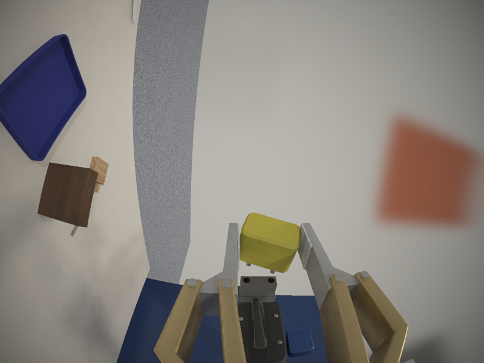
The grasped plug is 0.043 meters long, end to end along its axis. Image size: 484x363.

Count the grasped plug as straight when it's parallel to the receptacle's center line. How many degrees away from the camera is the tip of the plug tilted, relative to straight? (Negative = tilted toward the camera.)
4°

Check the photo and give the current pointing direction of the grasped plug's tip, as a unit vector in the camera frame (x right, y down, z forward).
[-0.12, 0.83, 0.54]

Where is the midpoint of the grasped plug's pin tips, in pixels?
x=260, y=268

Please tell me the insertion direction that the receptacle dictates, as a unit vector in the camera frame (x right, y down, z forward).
[-0.07, 0.88, 0.47]

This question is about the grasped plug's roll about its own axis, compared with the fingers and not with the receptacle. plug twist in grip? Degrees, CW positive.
+19°

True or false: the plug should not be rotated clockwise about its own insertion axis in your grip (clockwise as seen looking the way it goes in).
True

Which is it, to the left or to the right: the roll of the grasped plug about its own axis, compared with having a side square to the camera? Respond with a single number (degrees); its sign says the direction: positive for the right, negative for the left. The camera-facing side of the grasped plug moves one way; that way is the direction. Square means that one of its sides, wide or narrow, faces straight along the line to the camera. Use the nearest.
0

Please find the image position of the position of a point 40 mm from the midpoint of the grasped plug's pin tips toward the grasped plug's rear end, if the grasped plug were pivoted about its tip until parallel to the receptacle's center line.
x=268, y=228

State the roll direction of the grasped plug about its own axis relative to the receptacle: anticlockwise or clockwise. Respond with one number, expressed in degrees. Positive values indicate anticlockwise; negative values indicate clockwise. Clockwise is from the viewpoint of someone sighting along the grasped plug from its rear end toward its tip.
-18

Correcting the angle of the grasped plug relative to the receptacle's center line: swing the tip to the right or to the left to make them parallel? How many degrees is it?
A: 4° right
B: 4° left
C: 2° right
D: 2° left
A

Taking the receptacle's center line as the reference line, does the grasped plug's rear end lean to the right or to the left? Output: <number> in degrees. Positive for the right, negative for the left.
4

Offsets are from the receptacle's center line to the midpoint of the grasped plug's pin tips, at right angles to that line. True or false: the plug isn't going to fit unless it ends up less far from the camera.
True

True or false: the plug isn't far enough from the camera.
False

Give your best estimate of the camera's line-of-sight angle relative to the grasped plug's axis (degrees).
37°

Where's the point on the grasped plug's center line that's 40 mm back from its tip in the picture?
x=271, y=232

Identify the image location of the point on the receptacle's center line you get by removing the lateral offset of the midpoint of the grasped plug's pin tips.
x=260, y=273

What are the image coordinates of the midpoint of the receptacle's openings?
x=258, y=280
